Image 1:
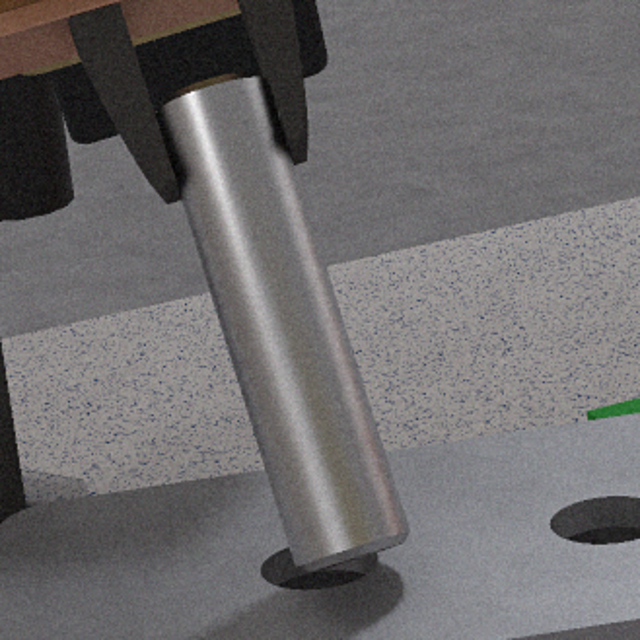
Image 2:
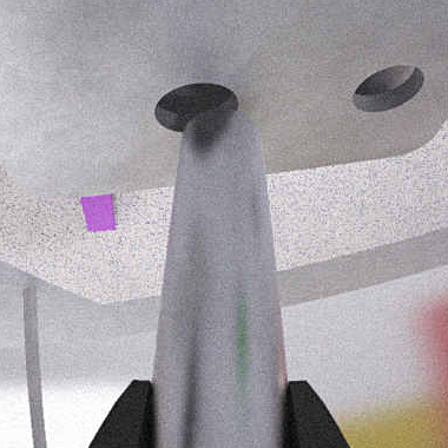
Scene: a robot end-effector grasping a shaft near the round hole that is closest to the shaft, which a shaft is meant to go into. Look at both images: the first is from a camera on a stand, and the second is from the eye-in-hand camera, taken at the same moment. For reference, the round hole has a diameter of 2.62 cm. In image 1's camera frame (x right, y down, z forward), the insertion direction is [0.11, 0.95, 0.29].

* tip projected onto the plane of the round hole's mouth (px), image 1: [358, 580]
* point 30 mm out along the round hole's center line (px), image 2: [210, 197]
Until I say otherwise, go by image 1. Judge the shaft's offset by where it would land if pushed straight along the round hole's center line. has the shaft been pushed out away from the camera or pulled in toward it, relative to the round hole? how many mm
pulled in toward the camera, 10.9 mm
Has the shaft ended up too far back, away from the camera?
No
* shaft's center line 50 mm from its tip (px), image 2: [220, 253]
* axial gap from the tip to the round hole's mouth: 5.2 mm
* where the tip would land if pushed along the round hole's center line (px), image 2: [219, 127]
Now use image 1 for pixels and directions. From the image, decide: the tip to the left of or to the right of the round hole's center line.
right
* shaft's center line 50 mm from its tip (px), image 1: [286, 337]
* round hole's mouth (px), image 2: [196, 109]
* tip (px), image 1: [355, 558]
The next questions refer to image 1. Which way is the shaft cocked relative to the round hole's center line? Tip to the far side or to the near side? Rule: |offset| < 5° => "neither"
near side
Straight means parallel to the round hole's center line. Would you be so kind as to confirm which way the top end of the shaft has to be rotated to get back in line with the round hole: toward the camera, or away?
Toward
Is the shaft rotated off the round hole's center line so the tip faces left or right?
right
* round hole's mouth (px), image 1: [319, 564]
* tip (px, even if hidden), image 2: [221, 140]
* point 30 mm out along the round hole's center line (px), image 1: [303, 437]
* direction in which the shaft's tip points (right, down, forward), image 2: [0.00, -0.57, 0.82]
